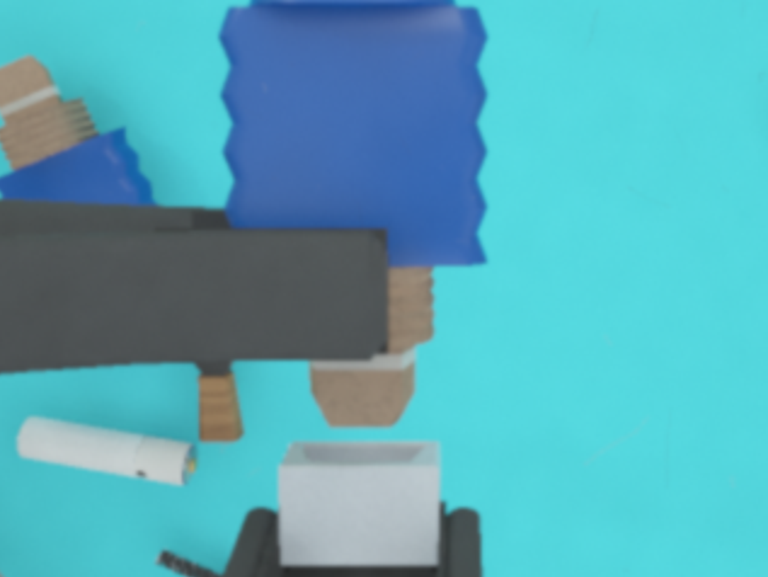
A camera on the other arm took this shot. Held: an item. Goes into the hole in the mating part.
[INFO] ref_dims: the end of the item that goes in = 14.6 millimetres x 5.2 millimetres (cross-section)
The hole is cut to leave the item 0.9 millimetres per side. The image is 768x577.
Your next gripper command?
It's lined up and straight, so guide it straight in.
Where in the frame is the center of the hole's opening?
(361, 452)
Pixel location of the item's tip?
(361, 423)
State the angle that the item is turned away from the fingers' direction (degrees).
90
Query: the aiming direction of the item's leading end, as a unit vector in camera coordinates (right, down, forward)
[0.00, 0.99, 0.16]
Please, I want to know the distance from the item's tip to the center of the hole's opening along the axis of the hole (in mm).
4
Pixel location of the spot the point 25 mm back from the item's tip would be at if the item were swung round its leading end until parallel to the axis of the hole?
(358, 241)
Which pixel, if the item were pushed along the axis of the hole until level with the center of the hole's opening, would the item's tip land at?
(361, 452)
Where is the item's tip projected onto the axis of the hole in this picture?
(361, 423)
